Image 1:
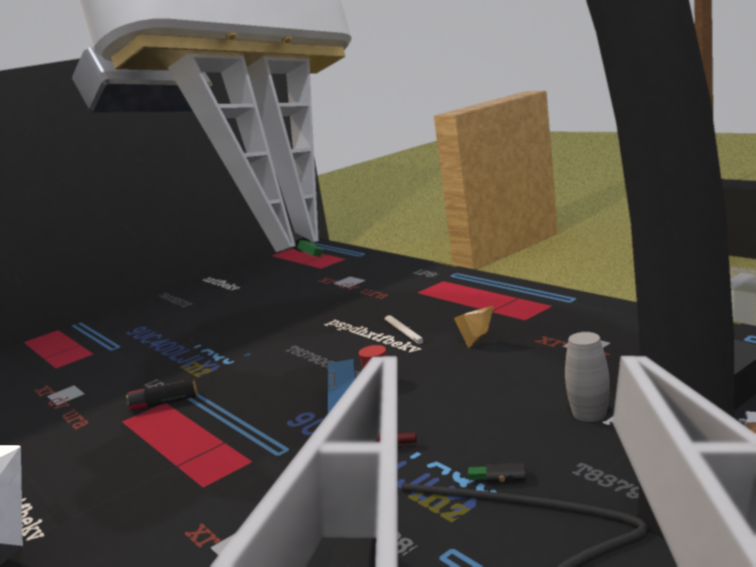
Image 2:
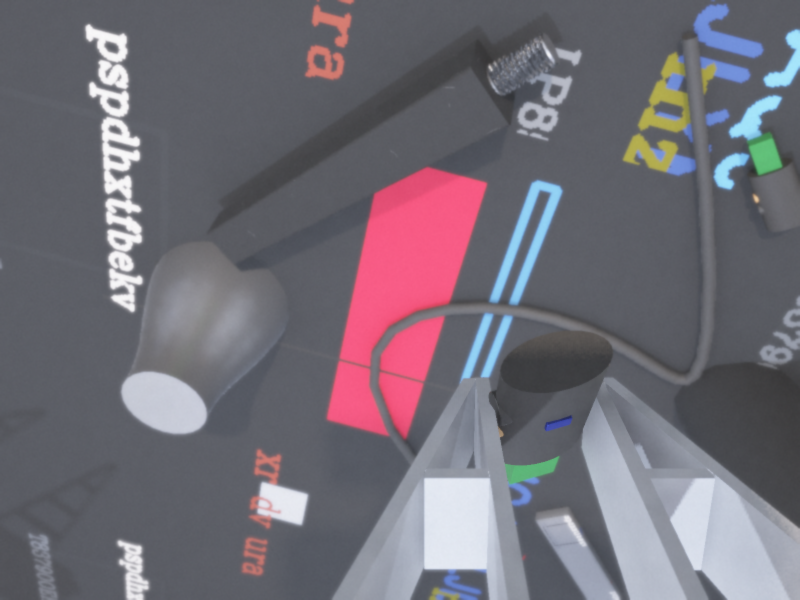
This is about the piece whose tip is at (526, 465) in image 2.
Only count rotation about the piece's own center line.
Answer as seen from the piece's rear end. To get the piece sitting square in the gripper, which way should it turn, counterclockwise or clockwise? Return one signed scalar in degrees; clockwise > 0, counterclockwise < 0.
17.1

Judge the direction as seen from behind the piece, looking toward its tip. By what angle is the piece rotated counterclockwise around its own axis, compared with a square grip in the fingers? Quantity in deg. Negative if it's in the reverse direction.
17.1

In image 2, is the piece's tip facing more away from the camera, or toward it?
Away

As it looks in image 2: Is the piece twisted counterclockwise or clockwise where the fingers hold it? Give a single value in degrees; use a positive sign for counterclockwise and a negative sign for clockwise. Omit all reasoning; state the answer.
17.1
